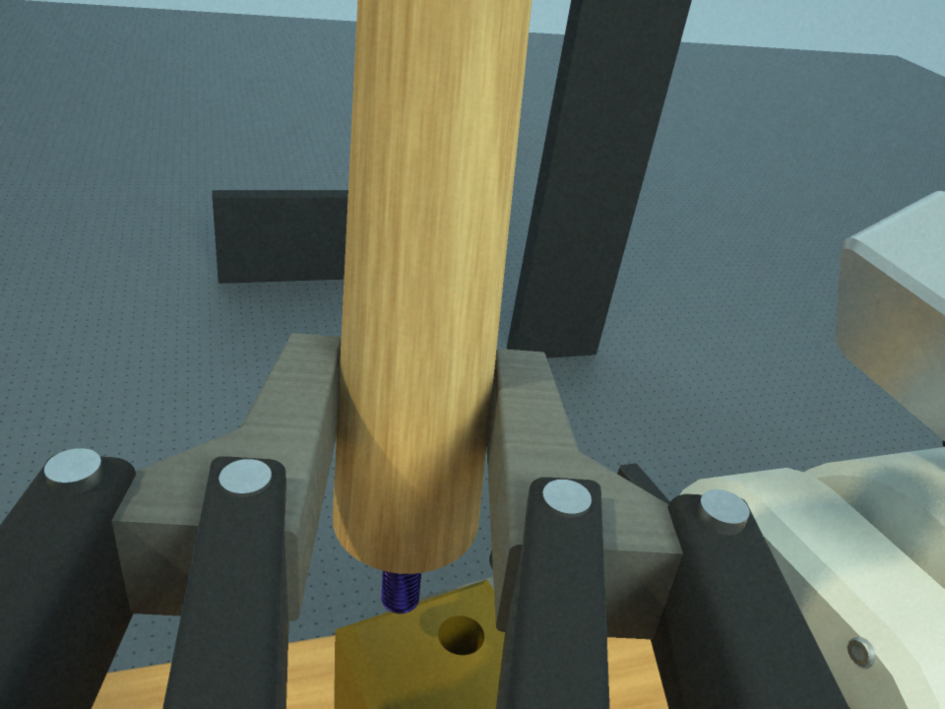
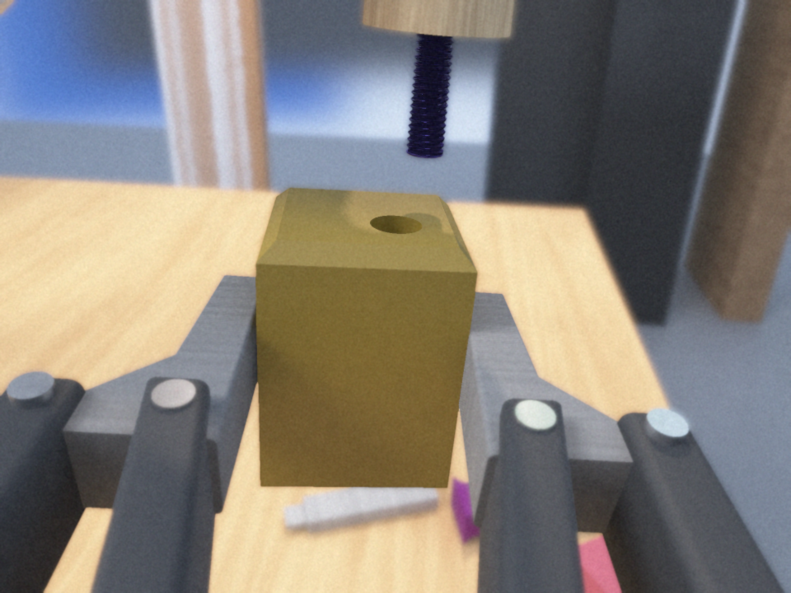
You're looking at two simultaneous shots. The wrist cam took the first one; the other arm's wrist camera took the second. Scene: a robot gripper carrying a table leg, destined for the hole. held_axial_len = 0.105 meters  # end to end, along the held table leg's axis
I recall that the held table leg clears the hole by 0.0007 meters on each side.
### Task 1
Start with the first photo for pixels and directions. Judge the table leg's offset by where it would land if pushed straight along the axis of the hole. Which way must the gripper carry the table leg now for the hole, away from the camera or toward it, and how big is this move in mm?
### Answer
Away from the camera, 0.8 mm.
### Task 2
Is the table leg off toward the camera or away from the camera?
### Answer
toward the camera
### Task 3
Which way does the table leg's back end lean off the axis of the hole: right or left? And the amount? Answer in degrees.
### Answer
Left, 0.2°
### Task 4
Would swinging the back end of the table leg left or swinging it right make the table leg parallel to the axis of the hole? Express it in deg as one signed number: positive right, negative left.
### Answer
0.2
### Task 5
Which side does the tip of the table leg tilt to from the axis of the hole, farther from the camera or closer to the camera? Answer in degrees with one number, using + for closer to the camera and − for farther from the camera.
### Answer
0.0
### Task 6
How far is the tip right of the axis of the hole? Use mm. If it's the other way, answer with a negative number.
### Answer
-10.2
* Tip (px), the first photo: [400, 599]
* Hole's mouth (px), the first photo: [461, 635]
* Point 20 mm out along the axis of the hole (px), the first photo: [474, 547]
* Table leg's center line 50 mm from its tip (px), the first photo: [421, 319]
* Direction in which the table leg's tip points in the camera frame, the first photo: [-0.10, 0.83, 0.54]
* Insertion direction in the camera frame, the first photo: [-0.11, 0.83, 0.54]
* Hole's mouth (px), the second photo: [396, 224]
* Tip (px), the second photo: [424, 154]
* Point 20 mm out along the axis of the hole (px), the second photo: [407, 78]
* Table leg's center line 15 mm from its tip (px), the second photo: [434, 48]
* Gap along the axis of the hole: 8.0 mm
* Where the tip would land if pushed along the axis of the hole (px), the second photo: [419, 205]
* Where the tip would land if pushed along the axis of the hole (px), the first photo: [397, 632]
